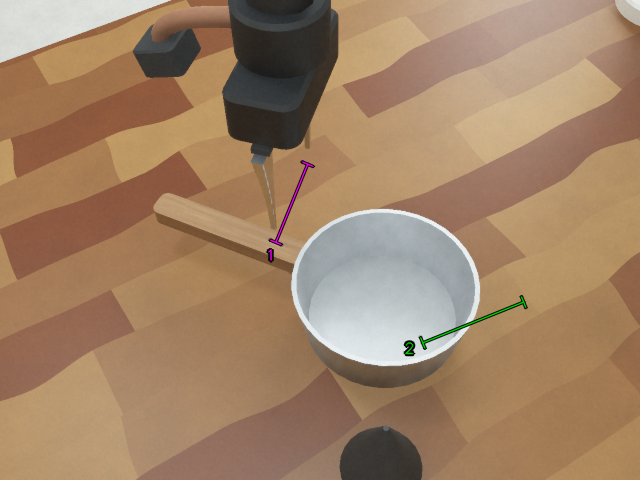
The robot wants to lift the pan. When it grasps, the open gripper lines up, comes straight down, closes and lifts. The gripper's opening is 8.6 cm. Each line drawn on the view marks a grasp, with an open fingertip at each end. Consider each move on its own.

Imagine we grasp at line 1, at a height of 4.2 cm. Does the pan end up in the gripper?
No.

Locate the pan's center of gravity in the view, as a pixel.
[371, 300]

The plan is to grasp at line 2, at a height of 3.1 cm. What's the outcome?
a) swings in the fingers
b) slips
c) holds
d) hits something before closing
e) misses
a
